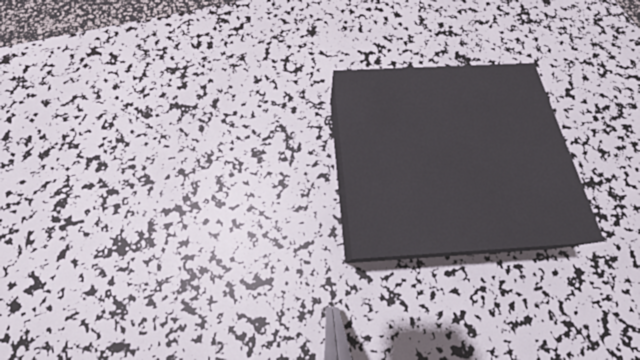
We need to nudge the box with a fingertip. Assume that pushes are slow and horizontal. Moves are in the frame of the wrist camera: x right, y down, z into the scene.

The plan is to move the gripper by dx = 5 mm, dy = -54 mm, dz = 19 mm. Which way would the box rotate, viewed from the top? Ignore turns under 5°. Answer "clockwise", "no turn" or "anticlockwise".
no turn

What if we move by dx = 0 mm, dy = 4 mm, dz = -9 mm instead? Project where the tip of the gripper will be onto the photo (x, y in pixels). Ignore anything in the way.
[332, 328]
